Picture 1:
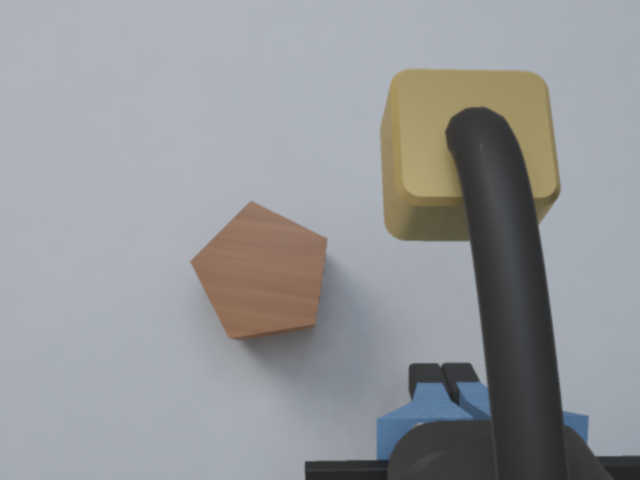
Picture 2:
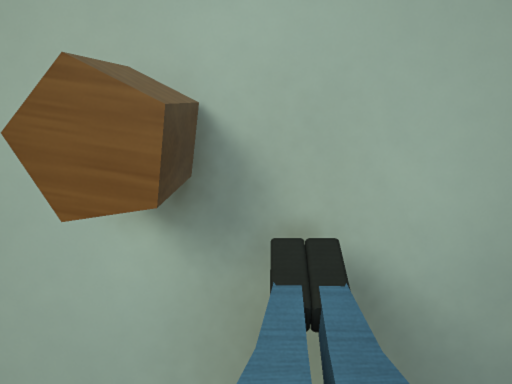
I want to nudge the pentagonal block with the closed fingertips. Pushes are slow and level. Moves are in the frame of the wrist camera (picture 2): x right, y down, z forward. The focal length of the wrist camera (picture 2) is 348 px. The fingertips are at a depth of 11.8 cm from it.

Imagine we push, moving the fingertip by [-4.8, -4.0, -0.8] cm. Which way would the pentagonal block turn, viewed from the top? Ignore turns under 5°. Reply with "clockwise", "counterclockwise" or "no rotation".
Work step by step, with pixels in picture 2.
The push goes from [304, 250] to [155, 126].
In picture 2, it goes mostly left.
The center of mass is at [121, 138]. Projected to the push's height, it's at [111, 140].
The push's line passes above the center of mass.
Pushing left, above the center of mass, turns it counterclockwise.
Answer: counterclockwise

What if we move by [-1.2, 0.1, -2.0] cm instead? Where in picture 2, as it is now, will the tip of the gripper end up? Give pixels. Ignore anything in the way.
[271, 264]
